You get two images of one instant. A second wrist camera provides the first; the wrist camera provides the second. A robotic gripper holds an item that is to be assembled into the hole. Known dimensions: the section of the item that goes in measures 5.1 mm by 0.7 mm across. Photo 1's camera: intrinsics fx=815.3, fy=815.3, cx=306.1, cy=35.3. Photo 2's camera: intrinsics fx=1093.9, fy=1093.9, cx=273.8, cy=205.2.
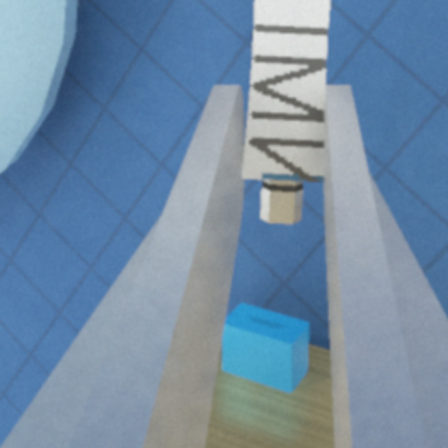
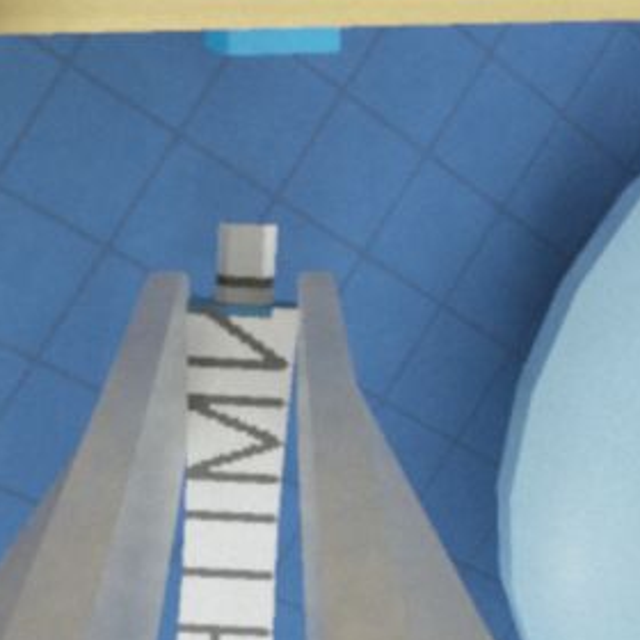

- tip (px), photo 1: [280, 221]
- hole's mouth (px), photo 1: [265, 322]
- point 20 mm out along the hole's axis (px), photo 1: [268, 180]
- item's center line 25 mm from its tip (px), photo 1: [290, 35]
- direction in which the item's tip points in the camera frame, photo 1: [-0.06, 0.93, 0.37]
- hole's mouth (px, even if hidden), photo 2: [271, 49]
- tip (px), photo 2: [247, 224]
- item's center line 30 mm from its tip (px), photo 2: [230, 549]
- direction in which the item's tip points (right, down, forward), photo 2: [0.06, -0.99, -0.13]
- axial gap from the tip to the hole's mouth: 15.2 mm
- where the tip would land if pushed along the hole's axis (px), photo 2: [251, 50]
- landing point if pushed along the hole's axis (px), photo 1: [278, 329]

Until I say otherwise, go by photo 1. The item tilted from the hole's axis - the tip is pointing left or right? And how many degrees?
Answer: left, 1 degree

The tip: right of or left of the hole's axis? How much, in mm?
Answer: right, 1.7 mm

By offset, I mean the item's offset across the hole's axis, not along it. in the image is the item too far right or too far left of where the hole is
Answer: too far right

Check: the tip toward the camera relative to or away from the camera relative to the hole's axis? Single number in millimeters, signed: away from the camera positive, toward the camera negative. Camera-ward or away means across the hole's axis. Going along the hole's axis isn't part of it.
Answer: -1.5

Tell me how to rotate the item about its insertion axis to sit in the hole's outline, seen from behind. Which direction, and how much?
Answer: Clockwise, 25 degrees

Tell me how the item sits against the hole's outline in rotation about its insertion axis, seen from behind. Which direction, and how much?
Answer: Counterclockwise, 25 degrees

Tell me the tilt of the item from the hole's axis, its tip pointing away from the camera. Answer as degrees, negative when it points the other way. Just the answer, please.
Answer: 8

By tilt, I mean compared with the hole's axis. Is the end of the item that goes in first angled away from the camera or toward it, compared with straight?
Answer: away

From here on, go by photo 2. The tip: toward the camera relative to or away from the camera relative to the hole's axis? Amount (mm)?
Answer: toward, 1.5 mm

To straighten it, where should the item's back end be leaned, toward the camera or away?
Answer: It should be leaned away from the camera.

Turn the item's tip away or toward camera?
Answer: toward

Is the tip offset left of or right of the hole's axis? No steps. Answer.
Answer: left

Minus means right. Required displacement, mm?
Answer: -1.7 mm
